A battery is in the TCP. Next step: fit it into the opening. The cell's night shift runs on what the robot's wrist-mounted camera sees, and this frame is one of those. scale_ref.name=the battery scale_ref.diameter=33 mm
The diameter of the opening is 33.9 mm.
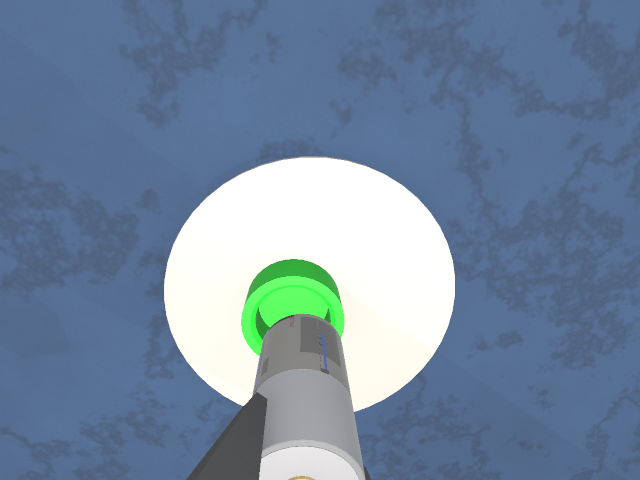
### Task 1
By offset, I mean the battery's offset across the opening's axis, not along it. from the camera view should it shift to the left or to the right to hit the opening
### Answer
to the left
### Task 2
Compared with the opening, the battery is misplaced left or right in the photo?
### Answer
Right
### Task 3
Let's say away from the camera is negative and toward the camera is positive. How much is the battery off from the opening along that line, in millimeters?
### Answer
-3.1 mm
